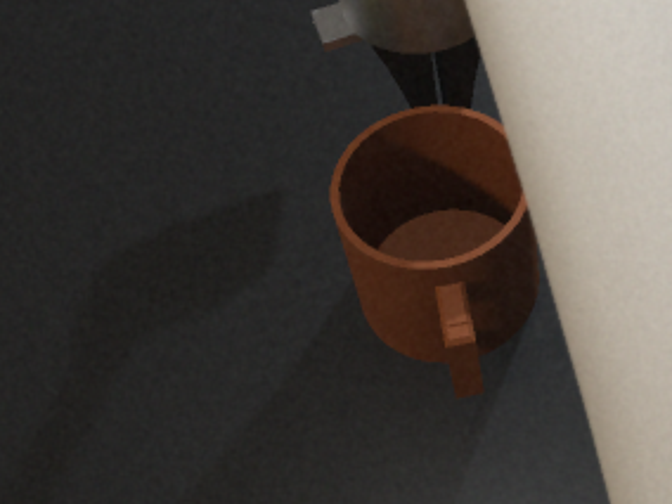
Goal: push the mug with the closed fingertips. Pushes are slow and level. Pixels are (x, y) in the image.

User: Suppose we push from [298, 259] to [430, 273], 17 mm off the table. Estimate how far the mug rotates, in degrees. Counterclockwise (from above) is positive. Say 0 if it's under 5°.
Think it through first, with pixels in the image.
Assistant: In the image, it goes mostly right.
The center of mass is at [444, 254]. Projected to the push's height, it's at [448, 273].
The push's line passes through the center of mass.
Pushing right, through the center of mass, slides it with almost no turn.
Answer: 0
